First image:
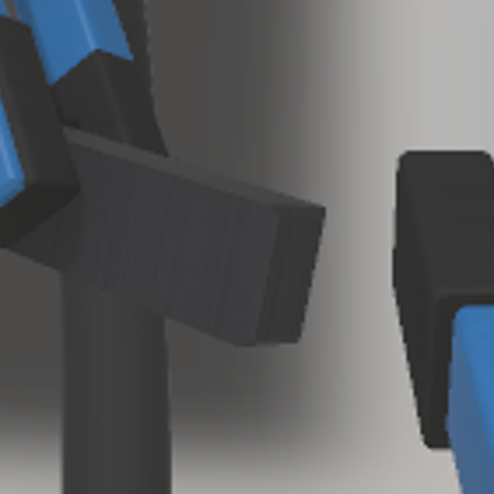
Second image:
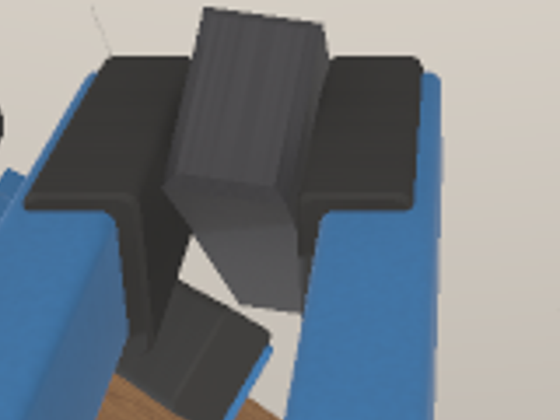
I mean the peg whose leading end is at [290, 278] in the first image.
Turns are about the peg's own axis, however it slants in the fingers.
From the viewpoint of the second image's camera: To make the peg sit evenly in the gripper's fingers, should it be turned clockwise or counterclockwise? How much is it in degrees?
counterclockwise, 8°

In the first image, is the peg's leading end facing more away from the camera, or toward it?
toward

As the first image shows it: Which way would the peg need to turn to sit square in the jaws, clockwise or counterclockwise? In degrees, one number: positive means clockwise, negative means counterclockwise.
8

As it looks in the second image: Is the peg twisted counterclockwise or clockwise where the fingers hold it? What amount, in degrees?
clockwise, 8°
